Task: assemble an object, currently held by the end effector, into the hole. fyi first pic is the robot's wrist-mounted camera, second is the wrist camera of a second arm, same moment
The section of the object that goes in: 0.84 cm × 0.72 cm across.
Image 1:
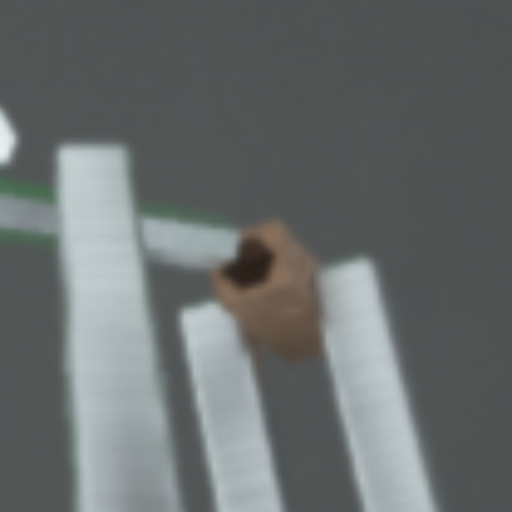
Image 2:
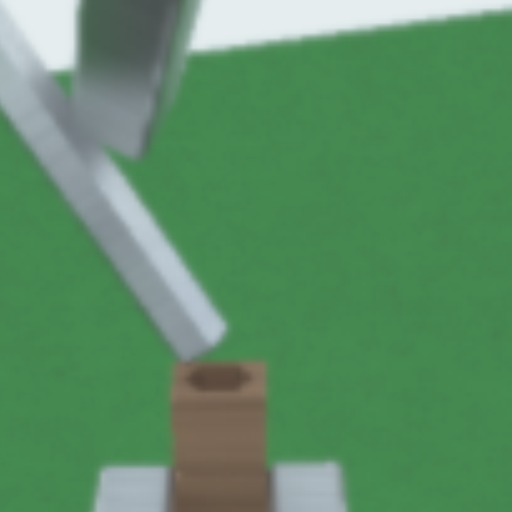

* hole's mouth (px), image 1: (247, 262)
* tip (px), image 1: (224, 242)
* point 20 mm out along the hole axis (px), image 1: (205, 223)
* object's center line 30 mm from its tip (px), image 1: (65, 219)
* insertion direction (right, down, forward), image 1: [0.44, 0.33, 0.83]
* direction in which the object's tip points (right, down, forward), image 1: [0.83, 0.14, 0.53]
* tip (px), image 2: (201, 346)
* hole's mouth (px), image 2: (218, 377)
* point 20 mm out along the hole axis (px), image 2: (213, 231)
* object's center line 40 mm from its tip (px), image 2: (19, 86)
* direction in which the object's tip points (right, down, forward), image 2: [0.52, 0.74, 0.42]
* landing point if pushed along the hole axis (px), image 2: (202, 368)
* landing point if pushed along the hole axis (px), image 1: (230, 248)
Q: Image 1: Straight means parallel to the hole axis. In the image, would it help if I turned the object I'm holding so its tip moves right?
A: No
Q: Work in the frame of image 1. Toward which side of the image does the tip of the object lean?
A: Right
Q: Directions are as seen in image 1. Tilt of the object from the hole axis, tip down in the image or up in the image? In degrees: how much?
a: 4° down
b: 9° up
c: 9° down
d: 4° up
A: d
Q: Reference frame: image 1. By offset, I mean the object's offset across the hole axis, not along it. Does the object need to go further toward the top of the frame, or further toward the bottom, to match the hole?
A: Further toward the bottom
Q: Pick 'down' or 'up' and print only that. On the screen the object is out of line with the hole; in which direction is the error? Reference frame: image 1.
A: up
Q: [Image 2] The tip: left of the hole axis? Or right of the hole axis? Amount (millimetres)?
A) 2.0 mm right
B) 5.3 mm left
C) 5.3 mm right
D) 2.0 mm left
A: D
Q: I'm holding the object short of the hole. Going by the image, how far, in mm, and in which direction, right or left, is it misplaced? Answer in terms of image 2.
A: 2.0 mm, left
